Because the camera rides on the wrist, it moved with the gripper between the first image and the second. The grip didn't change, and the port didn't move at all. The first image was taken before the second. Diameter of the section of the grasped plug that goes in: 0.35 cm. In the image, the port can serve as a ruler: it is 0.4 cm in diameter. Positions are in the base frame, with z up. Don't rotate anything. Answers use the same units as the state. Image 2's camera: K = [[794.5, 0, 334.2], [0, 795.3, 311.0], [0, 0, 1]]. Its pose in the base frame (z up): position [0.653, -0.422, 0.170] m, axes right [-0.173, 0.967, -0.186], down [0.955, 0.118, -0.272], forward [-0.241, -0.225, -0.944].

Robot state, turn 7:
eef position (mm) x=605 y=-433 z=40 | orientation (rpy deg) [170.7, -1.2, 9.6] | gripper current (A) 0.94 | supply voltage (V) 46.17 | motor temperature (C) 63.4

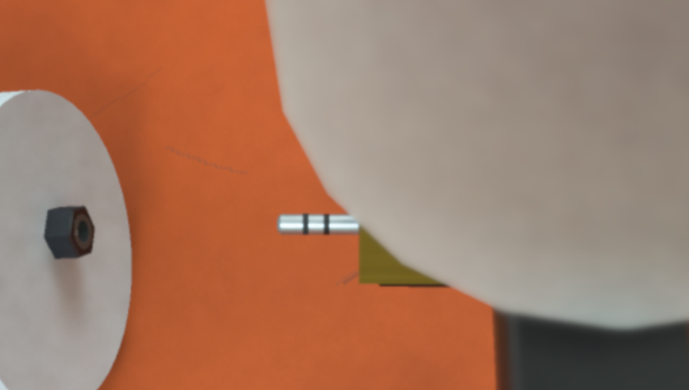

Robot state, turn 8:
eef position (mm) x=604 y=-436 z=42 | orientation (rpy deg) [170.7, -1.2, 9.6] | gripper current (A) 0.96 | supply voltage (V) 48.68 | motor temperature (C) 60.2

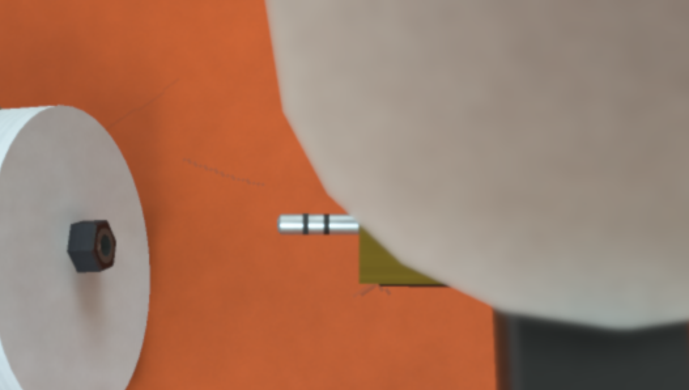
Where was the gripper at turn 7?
x=605 y=-433 z=40
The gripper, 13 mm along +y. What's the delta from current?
x=0 y=13 z=0
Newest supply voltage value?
48.68 V
